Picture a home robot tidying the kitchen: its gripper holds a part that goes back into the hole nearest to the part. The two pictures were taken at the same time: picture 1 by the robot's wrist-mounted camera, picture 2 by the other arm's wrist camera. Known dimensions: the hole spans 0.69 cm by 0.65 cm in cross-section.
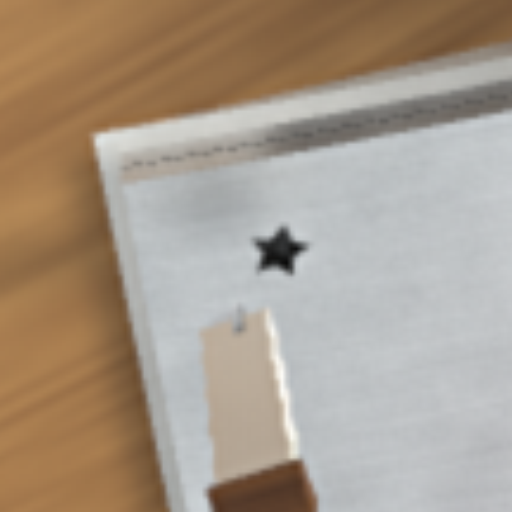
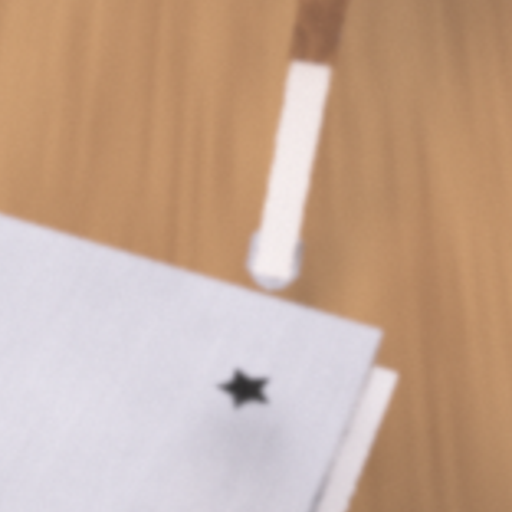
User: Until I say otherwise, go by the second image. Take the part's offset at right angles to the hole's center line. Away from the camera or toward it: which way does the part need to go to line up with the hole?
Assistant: toward
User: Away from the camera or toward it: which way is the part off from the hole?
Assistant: away
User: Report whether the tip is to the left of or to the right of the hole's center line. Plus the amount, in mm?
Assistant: Right, 0.8 mm
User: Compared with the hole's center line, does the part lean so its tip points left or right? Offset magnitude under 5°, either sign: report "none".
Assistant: none
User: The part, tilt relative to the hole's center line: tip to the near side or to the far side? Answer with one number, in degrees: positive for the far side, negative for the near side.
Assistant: 0
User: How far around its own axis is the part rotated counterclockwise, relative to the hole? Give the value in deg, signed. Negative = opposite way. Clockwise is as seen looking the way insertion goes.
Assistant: 10
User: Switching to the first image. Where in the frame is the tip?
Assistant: [235, 313]
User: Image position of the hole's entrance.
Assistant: [279, 251]
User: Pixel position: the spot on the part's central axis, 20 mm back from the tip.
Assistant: [249, 410]
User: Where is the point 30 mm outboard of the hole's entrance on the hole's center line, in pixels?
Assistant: [312, 388]
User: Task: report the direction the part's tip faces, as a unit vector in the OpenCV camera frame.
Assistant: [0.05, -0.27, 0.96]
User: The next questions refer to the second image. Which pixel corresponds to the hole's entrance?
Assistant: [245, 388]
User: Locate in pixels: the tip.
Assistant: [269, 284]
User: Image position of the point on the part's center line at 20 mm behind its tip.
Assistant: [295, 148]
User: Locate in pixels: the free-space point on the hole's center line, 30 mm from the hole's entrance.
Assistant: [276, 195]
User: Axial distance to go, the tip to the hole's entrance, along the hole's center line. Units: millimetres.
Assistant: 11.6 mm
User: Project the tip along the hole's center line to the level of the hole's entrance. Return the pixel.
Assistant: [258, 353]
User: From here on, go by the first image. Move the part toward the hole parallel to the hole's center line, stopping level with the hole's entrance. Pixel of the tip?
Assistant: [226, 264]
